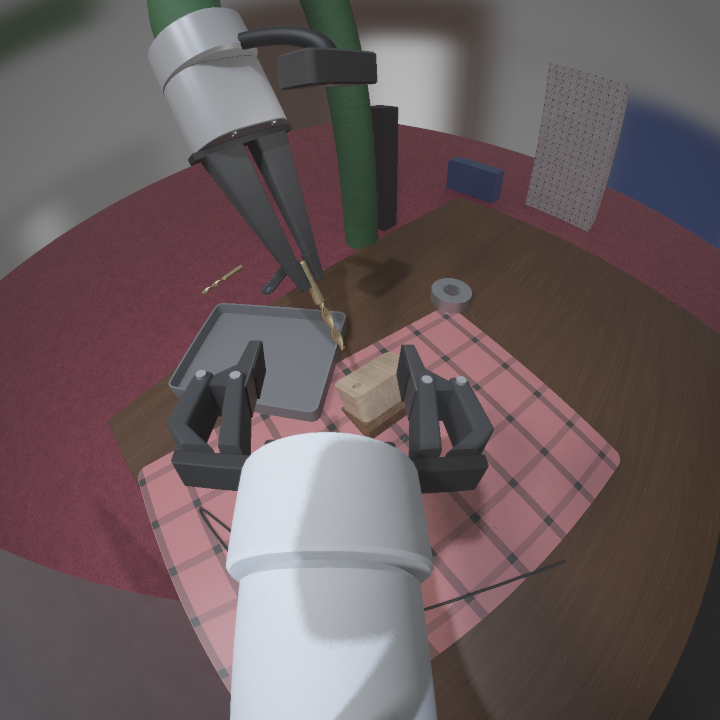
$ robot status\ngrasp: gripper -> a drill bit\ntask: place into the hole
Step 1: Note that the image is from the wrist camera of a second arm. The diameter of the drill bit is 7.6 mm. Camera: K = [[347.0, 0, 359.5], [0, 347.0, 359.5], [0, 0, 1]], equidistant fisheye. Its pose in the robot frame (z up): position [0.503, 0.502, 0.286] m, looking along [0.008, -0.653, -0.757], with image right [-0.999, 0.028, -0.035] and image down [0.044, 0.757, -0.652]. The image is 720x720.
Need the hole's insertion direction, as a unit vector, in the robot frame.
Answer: [-0.27, 0.38, -0.88]

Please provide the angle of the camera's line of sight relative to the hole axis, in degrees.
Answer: 62°

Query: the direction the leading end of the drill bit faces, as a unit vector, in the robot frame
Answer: [-0.34, 0.30, -0.89]

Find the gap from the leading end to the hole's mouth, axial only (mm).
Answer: 37.9 mm

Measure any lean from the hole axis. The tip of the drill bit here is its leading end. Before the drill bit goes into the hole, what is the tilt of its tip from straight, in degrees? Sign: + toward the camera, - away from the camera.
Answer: -4°

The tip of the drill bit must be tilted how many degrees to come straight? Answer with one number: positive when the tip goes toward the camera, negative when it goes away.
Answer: +4°

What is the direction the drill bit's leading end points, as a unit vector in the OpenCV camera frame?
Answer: [0.38, 0.79, 0.48]

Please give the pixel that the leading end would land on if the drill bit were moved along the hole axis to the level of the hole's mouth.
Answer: (357, 385)

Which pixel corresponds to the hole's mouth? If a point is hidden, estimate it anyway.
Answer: (356, 385)

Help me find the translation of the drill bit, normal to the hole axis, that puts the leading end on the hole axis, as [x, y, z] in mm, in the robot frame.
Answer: [0.6, 0.0, -0.2]

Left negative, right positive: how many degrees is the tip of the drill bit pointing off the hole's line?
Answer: 5°

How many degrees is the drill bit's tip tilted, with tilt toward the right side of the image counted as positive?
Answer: 5°
